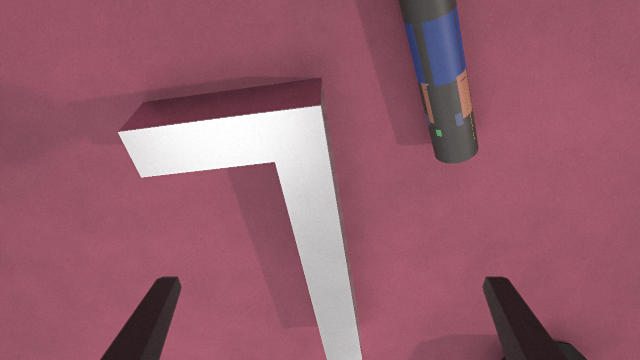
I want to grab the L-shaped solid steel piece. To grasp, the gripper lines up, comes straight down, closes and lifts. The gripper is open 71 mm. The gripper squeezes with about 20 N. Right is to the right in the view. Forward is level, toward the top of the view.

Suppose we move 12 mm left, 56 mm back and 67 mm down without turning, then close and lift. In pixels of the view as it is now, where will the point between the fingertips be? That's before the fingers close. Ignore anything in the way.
(302, 242)

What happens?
It's held firmly, and lifts cleanly.

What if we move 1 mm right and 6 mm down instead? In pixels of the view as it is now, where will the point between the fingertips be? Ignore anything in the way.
(335, 263)

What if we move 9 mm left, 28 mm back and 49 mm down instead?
(305, 225)
